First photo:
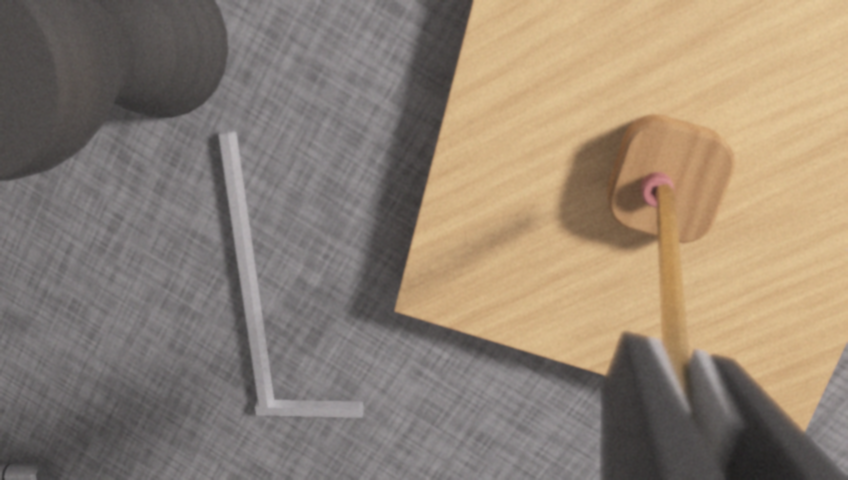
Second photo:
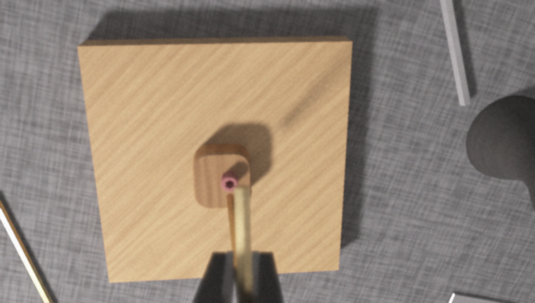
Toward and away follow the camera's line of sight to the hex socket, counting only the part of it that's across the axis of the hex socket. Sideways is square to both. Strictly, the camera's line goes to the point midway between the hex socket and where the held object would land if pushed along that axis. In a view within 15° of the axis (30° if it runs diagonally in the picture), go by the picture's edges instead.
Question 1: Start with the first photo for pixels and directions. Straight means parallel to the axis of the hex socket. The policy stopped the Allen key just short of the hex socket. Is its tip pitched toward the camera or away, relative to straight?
Its tip is pitched toward the camera.

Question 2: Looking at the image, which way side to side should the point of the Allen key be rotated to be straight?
Left

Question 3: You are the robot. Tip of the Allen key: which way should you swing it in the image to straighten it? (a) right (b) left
b

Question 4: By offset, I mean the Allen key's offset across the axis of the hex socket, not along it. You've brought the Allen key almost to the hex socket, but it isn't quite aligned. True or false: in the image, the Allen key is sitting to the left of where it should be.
False

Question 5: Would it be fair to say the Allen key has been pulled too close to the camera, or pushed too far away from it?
pulled

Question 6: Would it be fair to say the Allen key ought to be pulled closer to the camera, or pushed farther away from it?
pushed
